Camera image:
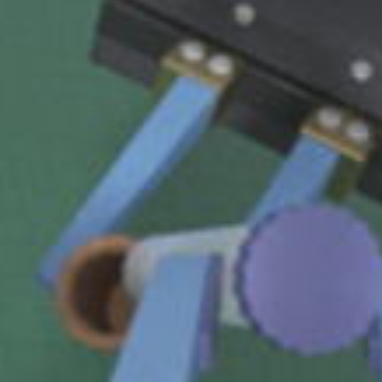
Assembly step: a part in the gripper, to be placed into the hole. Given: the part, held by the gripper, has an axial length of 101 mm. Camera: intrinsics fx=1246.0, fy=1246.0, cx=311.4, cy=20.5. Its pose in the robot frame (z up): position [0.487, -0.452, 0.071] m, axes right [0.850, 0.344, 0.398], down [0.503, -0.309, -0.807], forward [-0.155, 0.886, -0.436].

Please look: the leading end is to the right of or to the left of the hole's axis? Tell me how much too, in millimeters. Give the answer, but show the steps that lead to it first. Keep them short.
Leading end at [158, 272], hole at [110, 291]
Gap along the axis ≈ 2.2 mm
Pushed straight in, it lands at [159, 273]
Its miss has a component of 48.3 px right
Scale that way ≈ 5.35 px/mm
Offset = 48.3 / 5.35 = 9.0 mm
Answer: Right, 9.0 mm

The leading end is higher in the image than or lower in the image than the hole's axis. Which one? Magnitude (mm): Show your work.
Leading end at [158, 272], hole at [110, 291]
Gap along the axis ≈ 2.2 mm
Pushed straight in, it lands at [159, 273]
Its miss has a component of 18.0 px toward the top of the picture
Scale that way ≈ 5.45 px/mm
Offset = 18.0 / 5.45 = 3.3 mm
Answer: Higher, 3.3 mm

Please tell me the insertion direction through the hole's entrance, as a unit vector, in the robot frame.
[0.00, 0.76, -0.65]

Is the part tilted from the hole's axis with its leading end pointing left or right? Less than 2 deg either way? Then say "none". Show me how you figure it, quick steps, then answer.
Leading end at [158, 272]
50 mm back along its center line: [216, 274]
If it were straight, that would be at [118, 237]
The difference has a component of 97.2 px right
At about 6.77 px/mm, that's 97.2 / 6.77 = 14.4 mm
Its rear end leans asin(14.4 / 50) = 17° that way, so its leading end points left
Answer: Left

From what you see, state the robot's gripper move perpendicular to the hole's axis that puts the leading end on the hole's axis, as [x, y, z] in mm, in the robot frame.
[-5.9, -4.9, -5.7]
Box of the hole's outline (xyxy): [70, 250, 151, 333]
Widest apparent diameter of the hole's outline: 84 px
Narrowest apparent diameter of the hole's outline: 80 px
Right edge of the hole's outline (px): [151, 291]
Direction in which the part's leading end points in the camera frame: [-0.29, 0.18, 0.94]
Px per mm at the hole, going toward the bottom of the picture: 5.5
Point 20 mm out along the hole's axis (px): [92, 281]
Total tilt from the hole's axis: 18 deg
